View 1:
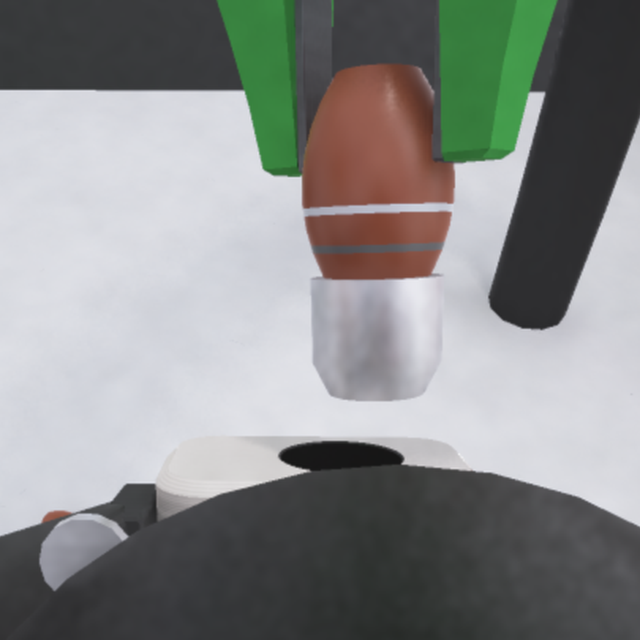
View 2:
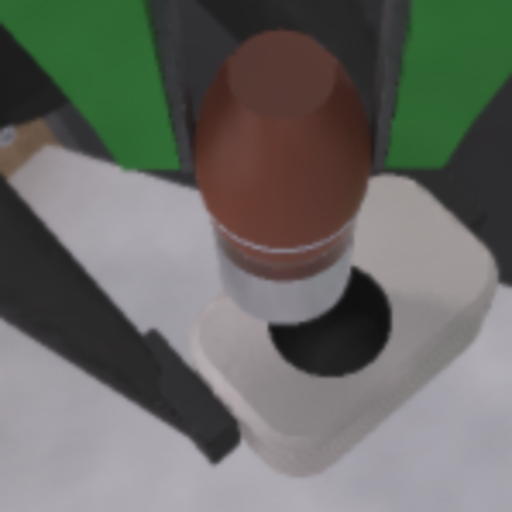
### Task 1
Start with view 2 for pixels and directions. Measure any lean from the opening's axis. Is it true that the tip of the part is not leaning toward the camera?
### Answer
No

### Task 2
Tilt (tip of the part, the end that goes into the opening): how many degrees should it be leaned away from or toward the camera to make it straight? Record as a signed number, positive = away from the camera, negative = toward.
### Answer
2°

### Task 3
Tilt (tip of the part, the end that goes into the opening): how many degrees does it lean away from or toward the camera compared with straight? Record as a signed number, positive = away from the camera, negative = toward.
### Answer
-2°

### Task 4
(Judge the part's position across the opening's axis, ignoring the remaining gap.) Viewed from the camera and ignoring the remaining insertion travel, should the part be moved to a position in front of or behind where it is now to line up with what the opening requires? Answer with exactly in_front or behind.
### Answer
in_front

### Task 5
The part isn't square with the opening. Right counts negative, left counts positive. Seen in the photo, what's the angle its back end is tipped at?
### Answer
-2°

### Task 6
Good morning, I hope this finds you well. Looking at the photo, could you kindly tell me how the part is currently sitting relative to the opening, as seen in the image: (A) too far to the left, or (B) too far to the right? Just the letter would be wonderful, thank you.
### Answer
A

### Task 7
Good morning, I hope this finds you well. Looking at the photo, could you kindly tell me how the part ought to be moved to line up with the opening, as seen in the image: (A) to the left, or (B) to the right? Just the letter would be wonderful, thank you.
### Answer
B

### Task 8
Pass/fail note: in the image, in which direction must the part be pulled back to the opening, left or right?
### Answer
Right
